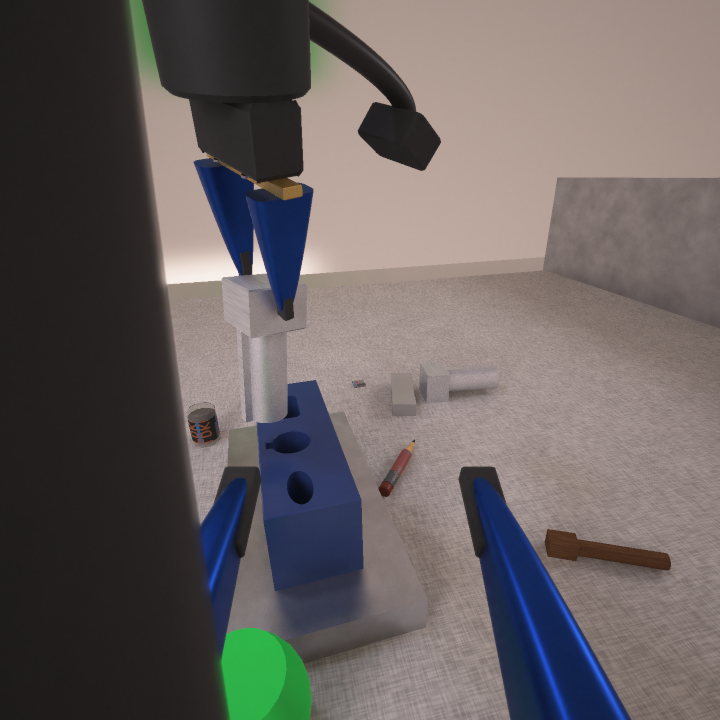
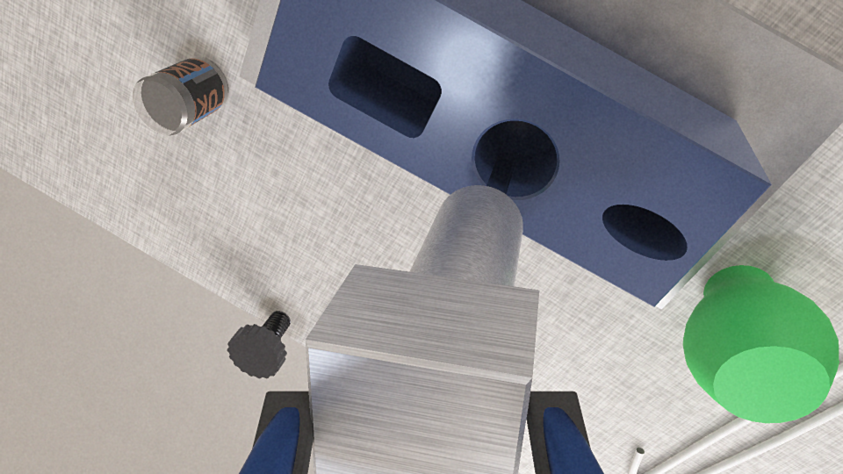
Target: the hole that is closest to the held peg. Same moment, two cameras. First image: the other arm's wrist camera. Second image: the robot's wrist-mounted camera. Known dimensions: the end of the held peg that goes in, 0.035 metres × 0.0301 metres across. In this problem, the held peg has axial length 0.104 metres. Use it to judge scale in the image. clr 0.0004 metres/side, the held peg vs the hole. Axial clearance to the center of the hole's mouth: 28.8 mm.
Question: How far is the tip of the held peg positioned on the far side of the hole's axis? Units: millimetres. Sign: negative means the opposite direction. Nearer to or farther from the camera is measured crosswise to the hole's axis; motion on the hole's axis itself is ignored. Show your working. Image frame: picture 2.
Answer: Picture 2: tip at [479, 225], hole at [514, 161]
Picture 1: tip at [268, 412], hole at [291, 441]
Let g be the gap along the axis, d the offset away from picture 2's camera, and s the offset to the right in picture 2
s ≈ -4.5 mm
In picture 2 it looks 24.8 mm out along the axis: 0.4 g + 0.91 d + 0.02 s = 24.8
In picture 1 it looks 24.1 mm out along the axis: 0.82 g - 0.14 d - 0.55 s = 24.1
Solving: g = 28.9 mm, d = 14.7 mm
So: 14.7
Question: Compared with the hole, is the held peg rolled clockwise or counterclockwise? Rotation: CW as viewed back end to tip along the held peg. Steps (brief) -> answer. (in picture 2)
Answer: Across its tip, its midline runs from [437, 220] to [522, 231]
Matched to the hole, that would run from [441, 205] to [516, 246]
So it's rolled about 24° counterclockwise
So: Counterclockwise
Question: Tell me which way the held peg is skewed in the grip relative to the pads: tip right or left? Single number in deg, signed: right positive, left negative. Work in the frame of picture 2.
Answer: 12
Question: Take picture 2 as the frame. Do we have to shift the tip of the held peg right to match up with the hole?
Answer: Yes
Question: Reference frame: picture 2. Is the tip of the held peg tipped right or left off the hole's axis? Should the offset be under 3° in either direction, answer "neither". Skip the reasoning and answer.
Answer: neither
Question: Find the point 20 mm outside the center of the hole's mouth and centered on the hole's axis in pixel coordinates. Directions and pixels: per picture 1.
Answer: [288, 420]
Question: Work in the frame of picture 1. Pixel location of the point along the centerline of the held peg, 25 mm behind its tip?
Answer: [267, 384]
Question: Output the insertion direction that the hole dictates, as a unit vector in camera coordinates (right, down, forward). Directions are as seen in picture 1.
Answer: [0.03, 0.91, 0.41]
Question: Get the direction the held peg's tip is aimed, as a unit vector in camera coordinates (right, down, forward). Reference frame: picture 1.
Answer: [-0.06, 0.92, 0.39]
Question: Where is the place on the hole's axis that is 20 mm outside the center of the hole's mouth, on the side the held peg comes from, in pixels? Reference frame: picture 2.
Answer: [507, 183]
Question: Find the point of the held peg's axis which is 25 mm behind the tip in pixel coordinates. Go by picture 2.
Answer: [469, 259]
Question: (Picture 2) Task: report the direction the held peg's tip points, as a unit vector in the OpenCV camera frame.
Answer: [0.21, -0.43, 0.88]
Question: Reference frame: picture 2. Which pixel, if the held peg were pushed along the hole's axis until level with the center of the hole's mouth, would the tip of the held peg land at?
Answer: [492, 190]
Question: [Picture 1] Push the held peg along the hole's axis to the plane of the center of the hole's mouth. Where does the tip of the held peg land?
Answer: [272, 443]
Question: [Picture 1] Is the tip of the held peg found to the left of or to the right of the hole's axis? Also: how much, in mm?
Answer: 15.1 mm left
